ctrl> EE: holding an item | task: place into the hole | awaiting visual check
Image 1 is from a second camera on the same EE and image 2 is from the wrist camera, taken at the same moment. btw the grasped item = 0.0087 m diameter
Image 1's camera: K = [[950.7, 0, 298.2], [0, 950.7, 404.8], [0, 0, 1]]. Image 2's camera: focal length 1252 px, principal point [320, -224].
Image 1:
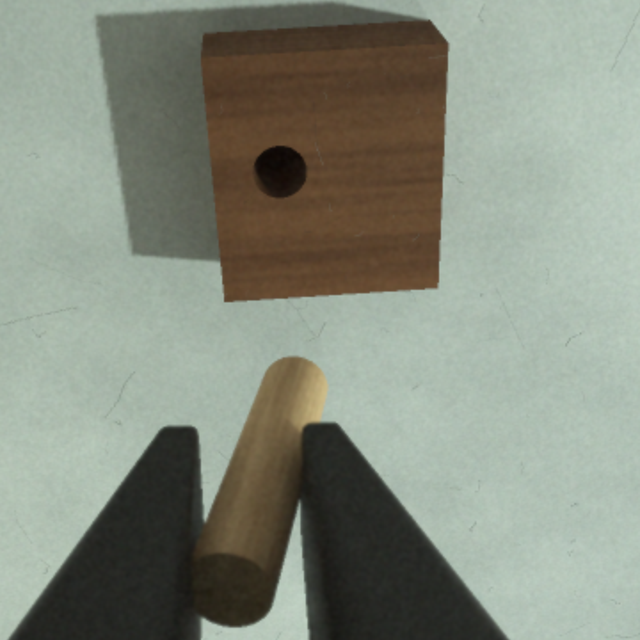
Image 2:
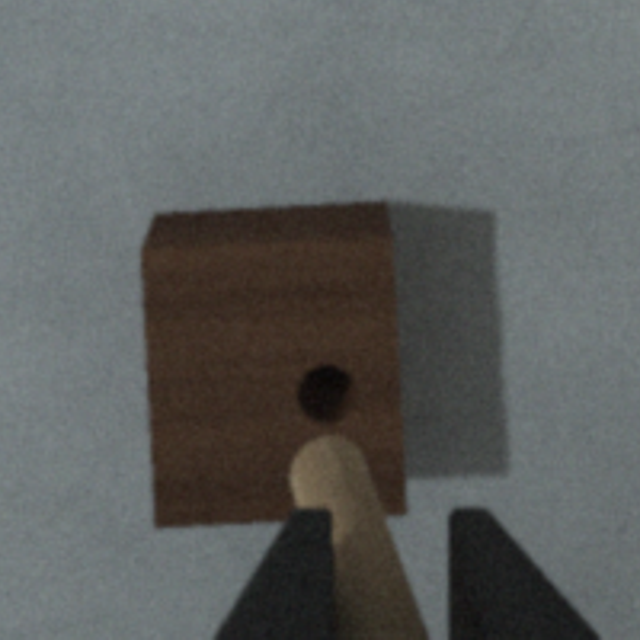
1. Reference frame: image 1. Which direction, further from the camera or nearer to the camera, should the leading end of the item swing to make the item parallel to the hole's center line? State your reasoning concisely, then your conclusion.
Leading end at [295, 386]
30 mm back along its center line: [253, 513]
If it were straight, that would be at [310, 537]
The difference has a component of 25.8 px nearer to the camera
At about 7.21 px/mm, that's 25.8 / 7.21 = 3.6 mm
Its rear end leans asin(3.6 / 30) = 7° that way, so its leading end points further from the camera
So: nearer
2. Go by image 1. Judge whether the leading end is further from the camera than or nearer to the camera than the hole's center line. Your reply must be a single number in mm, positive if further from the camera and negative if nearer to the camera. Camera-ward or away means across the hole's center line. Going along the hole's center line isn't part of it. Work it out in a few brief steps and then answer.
Image 1: leading end at [295, 386], hole at [279, 172]
Image 2: leading end at [327, 471], hole at [327, 394]
Let g be the gap along the axis, d the offset away from image 1's camera, and s the offset to the right in image 1
s ≈ -1.1 mm
In image 1 it looks 27.6 mm out along the axis: 0.34 g + 0.94 d + 0.01 s = 27.6
In image 2 it looks 8.0 mm out along the axis: 0.44 g - 0.9 d + 0.08 s = 8.0
Solving: g = 45.1 mm, d = 13.1 mm
So: 13.1
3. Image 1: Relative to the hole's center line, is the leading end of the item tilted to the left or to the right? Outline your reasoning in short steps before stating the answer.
Leading end at [295, 386]
30 mm back along its center line: [253, 513]
If it were straight, that would be at [310, 537]
The difference has a component of 53.1 px to the left
At about 9.47 px/mm, that's 53.1 / 9.47 = 5.6 mm
Its rear end leans asin(5.6 / 30) = 11° that way, so its leading end points to the right
So: right
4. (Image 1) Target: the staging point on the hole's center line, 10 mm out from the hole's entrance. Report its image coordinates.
[282, 194]
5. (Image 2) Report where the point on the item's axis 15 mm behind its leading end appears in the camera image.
[356, 563]
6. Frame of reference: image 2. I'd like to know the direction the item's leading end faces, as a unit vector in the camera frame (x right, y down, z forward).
[-0.20, -0.09, 0.98]
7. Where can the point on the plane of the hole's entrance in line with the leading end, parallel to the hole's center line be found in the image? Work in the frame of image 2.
[325, 308]
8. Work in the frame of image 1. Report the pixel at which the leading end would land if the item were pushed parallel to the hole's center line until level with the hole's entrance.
[281, 245]
